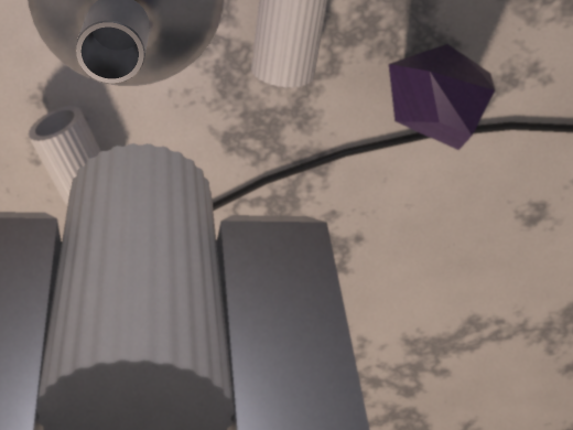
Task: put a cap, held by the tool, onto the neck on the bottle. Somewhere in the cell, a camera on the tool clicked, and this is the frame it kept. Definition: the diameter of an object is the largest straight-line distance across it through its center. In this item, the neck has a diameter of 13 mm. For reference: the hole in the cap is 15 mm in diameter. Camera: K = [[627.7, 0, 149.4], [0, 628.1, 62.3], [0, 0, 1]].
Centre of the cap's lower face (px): (140,197)
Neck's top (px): (109,53)
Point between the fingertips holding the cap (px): (139,228)
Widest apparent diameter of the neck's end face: 71 px
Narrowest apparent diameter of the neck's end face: 62 px
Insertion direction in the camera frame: [0.06, -0.46, 0.88]
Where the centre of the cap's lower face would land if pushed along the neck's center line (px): (153,89)

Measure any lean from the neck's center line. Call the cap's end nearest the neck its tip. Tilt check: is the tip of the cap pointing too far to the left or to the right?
left

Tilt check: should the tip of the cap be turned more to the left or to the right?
right

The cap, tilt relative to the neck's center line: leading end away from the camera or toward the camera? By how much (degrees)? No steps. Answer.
Toward, 5°

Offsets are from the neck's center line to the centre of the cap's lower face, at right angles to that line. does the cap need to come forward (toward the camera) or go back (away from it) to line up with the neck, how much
forward, 5.8 mm

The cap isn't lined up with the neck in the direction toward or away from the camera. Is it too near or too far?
Too far

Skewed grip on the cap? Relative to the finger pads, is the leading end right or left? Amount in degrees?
0°
